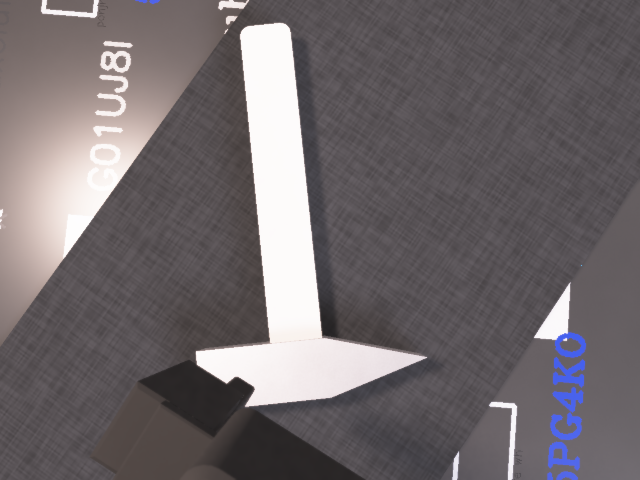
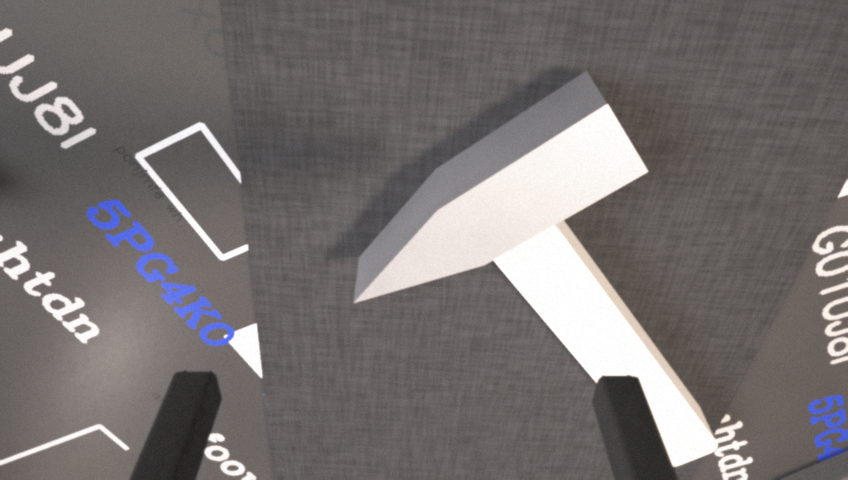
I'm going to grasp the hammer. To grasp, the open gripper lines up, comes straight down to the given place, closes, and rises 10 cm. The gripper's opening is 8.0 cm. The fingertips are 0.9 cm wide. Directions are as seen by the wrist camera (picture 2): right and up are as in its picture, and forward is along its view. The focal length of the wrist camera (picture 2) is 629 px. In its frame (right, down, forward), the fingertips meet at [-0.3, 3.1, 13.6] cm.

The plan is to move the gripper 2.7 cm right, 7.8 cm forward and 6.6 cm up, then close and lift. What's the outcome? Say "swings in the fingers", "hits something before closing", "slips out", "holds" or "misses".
hits something before closing

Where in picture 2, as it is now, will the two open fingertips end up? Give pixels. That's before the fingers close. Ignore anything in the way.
[374, 134] and [609, 138]

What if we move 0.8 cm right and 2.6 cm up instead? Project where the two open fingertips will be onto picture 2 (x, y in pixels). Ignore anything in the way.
[259, 257] and [629, 262]

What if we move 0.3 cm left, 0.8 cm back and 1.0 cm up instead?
[195, 342] and [590, 346]

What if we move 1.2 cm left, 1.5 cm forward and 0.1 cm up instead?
[191, 363] and [525, 366]

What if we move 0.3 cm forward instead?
[225, 377] and [589, 380]
